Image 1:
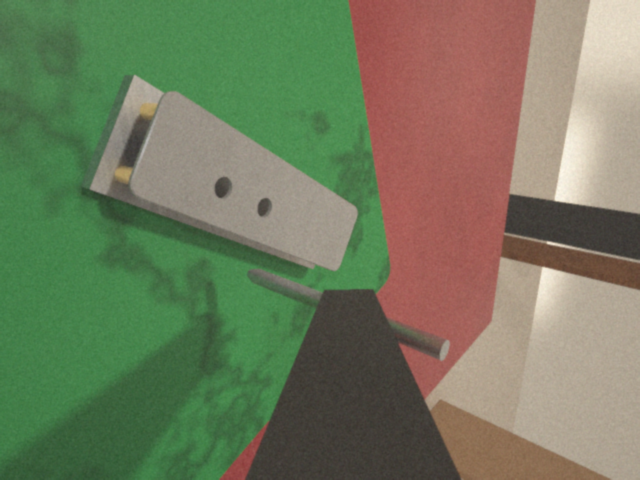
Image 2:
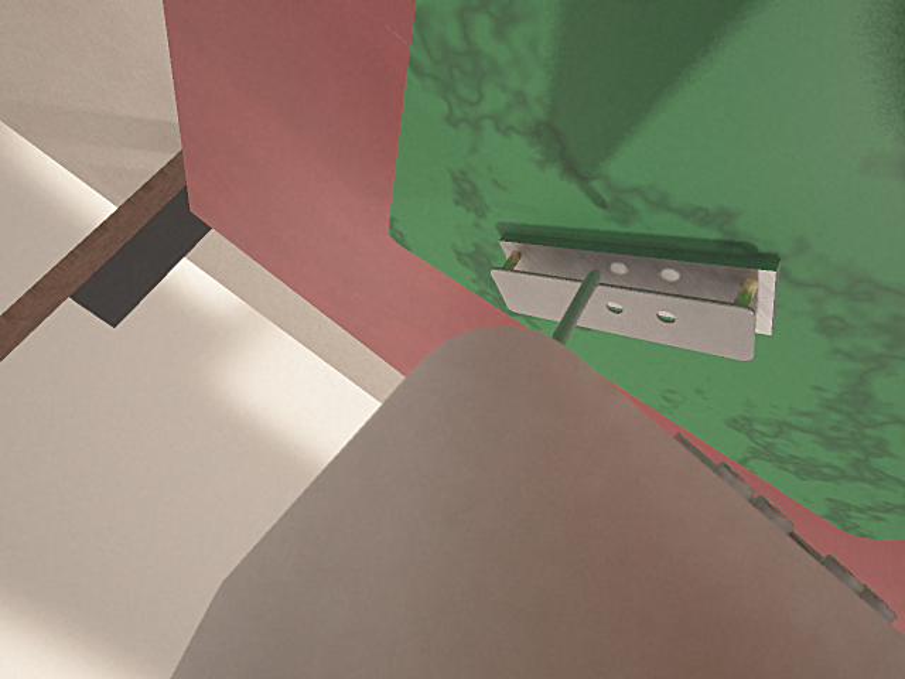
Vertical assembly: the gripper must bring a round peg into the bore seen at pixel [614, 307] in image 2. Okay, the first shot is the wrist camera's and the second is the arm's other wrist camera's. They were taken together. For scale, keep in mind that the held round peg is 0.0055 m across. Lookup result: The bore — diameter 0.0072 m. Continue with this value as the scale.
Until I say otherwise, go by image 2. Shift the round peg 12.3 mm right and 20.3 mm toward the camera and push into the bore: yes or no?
No. That move goes the wrong way. Move the round peg 12.3 mm right and 20.3 mm away from the camera. Then slide it straight in.

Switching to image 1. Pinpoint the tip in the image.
[250, 273]

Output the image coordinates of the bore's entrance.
[264, 207]

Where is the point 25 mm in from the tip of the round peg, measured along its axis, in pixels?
[303, 294]

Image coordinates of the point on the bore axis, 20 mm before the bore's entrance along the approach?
[306, 218]

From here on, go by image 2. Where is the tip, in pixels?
[596, 272]

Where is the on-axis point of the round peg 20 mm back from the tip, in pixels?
[573, 313]

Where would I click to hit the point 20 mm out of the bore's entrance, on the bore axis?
[594, 346]

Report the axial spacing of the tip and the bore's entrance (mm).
3.0 mm

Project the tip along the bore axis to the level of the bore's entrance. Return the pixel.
[599, 266]

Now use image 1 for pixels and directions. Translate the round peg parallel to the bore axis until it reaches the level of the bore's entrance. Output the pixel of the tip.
[244, 271]

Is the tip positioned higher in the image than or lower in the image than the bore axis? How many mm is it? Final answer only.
Lower, 23.8 mm

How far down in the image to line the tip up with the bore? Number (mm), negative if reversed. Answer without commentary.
-23.8
